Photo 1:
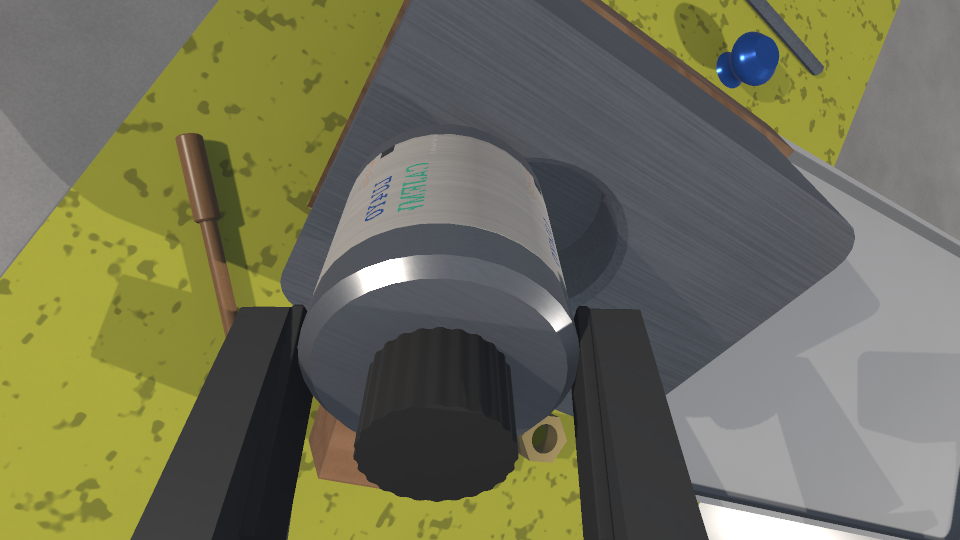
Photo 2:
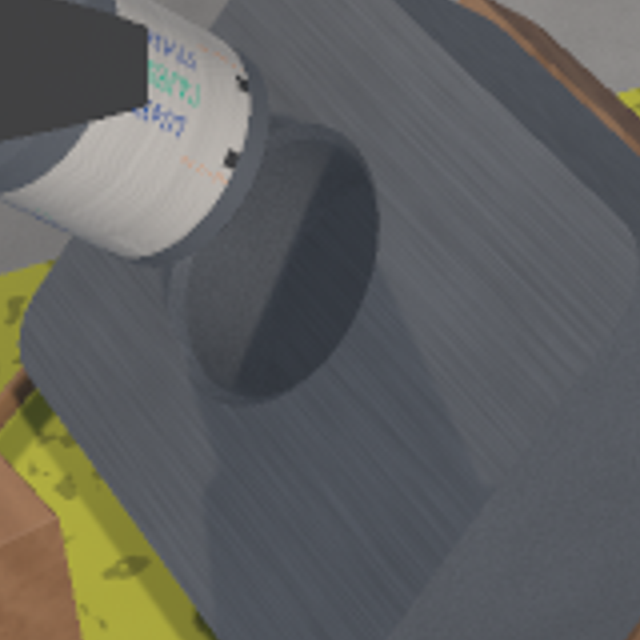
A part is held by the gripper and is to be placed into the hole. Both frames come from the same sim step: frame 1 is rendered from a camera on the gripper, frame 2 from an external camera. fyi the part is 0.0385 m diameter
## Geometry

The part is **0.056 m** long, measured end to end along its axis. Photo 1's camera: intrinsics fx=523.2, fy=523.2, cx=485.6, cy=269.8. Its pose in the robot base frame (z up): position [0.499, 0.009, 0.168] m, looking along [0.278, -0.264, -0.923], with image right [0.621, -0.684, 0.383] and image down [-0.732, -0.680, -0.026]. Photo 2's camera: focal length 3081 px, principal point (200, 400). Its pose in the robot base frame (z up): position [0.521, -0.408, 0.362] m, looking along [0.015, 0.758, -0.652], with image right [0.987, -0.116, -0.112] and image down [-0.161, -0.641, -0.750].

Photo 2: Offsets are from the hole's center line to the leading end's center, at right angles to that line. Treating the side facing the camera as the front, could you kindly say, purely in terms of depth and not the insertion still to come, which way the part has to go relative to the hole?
Toward the front
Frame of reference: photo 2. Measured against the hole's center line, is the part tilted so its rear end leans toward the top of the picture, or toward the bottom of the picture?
Up
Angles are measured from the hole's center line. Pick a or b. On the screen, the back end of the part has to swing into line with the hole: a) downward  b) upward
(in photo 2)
a
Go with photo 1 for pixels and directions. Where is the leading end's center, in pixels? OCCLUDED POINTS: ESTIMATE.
(448, 211)
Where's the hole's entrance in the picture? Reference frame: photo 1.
(526, 249)
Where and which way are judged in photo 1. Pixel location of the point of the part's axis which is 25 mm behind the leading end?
(444, 289)
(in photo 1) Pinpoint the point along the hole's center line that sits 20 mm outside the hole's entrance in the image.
(532, 308)
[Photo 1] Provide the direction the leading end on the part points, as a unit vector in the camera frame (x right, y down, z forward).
[-0.03, -0.60, 0.80]
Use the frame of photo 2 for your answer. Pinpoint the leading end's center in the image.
(190, 159)
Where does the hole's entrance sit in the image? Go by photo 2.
(270, 263)
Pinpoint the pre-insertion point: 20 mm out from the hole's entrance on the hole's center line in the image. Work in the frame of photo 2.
(179, 225)
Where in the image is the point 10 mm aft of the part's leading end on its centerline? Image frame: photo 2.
(146, 136)
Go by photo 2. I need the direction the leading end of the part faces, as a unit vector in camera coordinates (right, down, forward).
[0.69, 0.31, 0.66]
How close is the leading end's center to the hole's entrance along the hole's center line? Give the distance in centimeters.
0.7 cm
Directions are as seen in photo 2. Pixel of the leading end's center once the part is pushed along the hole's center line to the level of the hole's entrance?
(221, 173)
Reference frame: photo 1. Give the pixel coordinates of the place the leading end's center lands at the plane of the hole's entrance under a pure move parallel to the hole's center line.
(449, 193)
